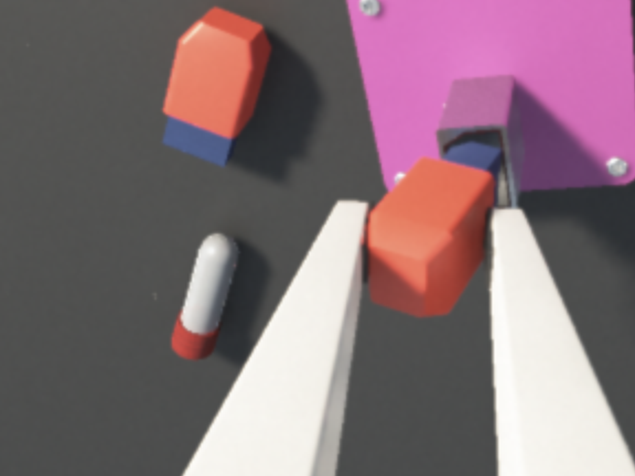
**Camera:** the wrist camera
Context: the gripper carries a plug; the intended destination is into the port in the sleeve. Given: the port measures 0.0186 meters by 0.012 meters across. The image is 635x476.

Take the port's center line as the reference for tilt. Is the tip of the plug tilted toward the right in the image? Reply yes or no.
yes
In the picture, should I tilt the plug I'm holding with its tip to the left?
Yes
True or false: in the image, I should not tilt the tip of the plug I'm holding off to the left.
False
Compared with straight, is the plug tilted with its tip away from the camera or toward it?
It's tilted with its tip toward the camera.
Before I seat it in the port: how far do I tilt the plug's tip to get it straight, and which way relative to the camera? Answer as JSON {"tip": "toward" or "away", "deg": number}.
{"tip": "away", "deg": 5.9}
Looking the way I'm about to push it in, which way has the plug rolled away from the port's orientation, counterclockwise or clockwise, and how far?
Clockwise, 11.4°.
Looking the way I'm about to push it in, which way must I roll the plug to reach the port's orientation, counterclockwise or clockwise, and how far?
Counterclockwise, 11.4°.
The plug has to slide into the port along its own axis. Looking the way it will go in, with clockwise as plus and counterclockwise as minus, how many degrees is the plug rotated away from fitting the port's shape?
+11.4°
